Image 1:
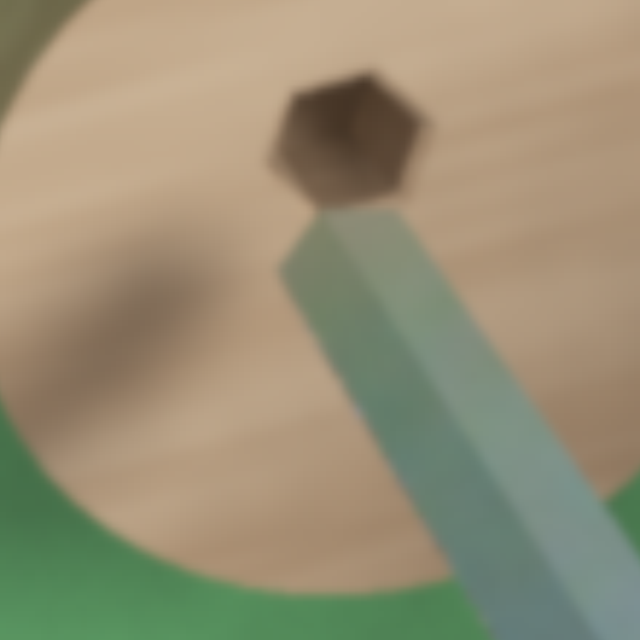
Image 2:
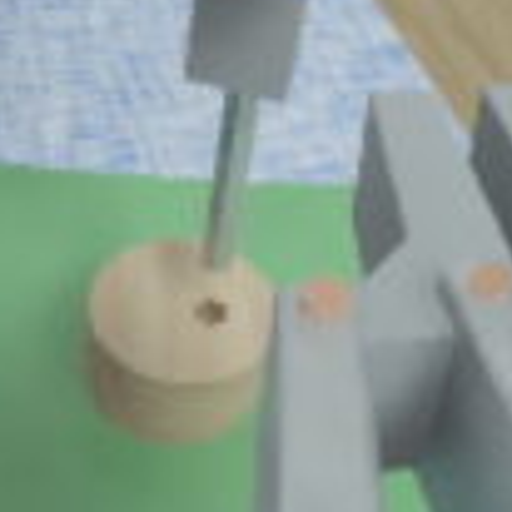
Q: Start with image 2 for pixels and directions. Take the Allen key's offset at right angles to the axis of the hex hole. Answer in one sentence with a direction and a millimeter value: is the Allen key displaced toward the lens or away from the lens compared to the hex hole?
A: It is displaced 3 mm away from the lens.
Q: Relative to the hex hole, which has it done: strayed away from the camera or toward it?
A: away
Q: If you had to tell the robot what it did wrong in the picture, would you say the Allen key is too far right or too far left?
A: I'd say it's too far left.
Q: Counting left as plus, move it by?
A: -1 mm
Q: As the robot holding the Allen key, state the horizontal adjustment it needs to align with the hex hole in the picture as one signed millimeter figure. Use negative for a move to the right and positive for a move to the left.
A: -1 mm
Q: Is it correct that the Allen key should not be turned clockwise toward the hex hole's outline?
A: Yes
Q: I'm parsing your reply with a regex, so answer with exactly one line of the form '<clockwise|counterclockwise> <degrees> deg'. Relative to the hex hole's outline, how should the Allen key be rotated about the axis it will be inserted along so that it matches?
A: counterclockwise 17 deg
